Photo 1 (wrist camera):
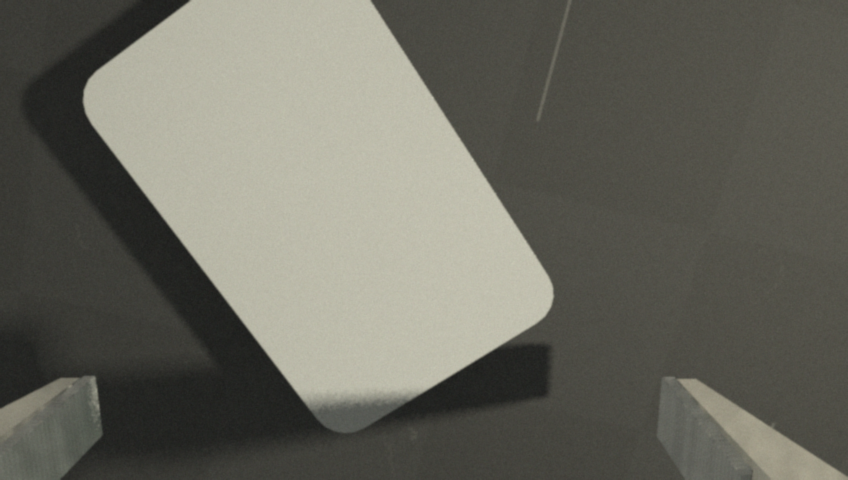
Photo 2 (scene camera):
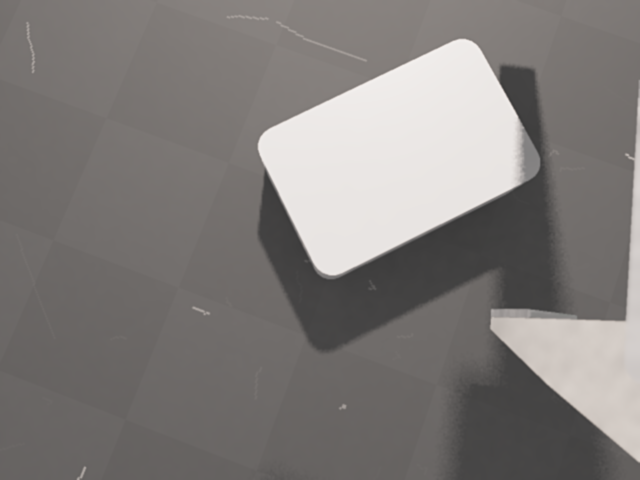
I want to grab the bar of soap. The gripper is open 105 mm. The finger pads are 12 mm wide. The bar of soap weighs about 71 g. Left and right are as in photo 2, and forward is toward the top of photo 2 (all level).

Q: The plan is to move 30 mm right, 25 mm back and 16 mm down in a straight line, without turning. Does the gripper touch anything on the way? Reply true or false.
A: false
